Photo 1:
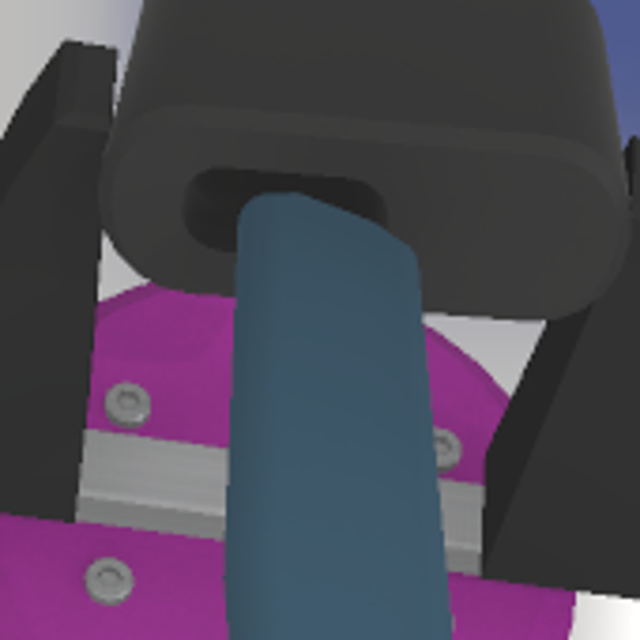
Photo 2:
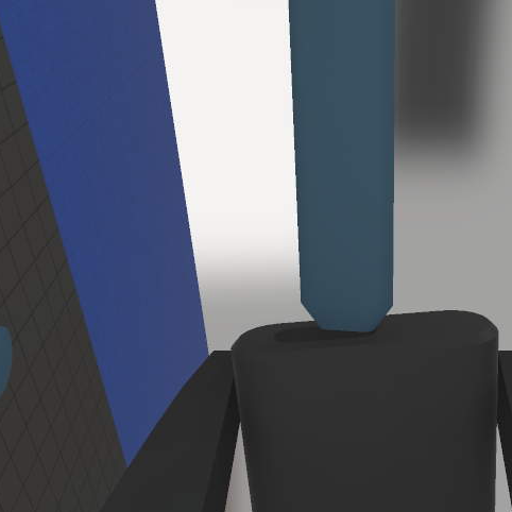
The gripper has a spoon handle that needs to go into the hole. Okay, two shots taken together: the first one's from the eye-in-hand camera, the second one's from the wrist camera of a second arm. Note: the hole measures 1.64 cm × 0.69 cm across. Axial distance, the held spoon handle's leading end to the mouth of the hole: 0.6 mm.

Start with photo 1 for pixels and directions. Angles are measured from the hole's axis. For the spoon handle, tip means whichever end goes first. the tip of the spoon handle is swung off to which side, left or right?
left
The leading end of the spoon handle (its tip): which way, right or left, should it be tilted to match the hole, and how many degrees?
Right, 2.6°
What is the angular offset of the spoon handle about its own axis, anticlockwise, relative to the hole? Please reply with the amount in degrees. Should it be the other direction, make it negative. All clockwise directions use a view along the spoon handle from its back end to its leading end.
-17.8
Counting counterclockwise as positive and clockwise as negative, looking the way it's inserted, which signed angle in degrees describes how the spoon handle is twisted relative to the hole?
-17.8°
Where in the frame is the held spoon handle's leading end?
[328, 224]
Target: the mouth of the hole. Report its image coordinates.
[285, 215]
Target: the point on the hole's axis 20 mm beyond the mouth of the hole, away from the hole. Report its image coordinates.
[271, 340]
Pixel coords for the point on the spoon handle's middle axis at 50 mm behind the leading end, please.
[338, 589]
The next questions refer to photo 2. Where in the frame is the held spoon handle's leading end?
[347, 327]
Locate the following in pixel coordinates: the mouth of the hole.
[325, 332]
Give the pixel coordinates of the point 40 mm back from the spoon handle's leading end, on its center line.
[342, 50]
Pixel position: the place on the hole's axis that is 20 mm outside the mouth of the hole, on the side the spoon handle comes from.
[315, 204]
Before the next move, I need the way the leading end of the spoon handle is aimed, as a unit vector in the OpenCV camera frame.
[0.01, 0.95, 0.30]
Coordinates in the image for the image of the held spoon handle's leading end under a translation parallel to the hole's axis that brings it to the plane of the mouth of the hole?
[347, 331]
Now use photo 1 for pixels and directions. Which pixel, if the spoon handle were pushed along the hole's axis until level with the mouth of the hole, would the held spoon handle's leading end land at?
[328, 221]
